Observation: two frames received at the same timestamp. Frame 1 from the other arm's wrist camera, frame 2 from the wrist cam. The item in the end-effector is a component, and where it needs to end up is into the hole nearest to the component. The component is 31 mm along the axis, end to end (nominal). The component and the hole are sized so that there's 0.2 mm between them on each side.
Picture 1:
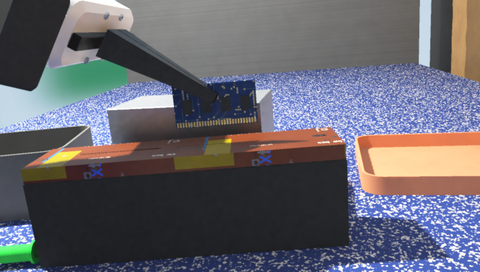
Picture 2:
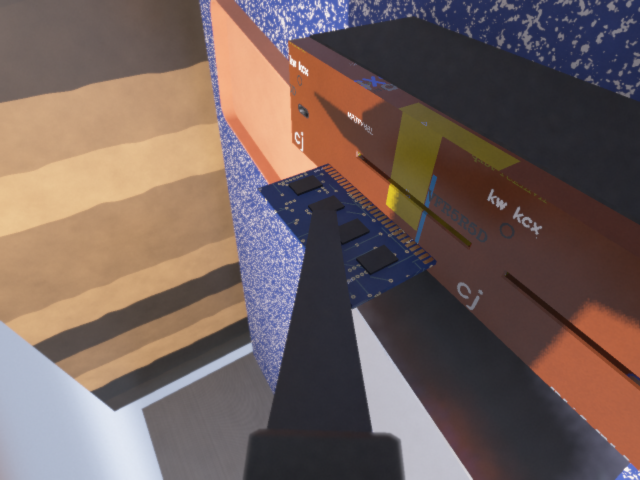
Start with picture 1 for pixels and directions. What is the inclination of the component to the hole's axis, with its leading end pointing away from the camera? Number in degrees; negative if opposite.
-0.8
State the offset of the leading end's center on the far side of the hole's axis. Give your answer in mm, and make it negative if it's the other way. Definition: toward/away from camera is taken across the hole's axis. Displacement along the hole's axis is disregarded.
0.2
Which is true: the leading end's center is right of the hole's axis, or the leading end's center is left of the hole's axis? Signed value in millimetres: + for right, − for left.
0.0
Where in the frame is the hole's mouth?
(219, 143)
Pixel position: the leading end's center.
(217, 125)
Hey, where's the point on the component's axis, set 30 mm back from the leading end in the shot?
(213, 84)
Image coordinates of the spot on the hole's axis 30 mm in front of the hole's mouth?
(215, 103)
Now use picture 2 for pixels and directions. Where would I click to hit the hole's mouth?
(405, 194)
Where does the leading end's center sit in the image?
(375, 207)
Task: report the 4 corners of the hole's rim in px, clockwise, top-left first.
(357, 152), (468, 242), (467, 247), (357, 157)
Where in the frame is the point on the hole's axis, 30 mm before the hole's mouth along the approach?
(335, 223)
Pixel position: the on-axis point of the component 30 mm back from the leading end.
(299, 239)
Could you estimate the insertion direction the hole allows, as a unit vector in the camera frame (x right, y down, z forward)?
[0.85, -0.36, 0.38]
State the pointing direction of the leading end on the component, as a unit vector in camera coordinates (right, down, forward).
[0.85, -0.37, 0.37]
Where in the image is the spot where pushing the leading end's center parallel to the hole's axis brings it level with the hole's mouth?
(405, 194)
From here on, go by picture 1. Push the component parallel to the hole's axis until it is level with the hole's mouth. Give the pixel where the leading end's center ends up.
(219, 143)
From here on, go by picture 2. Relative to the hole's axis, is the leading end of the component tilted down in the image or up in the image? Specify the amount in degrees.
Up, 0.6°
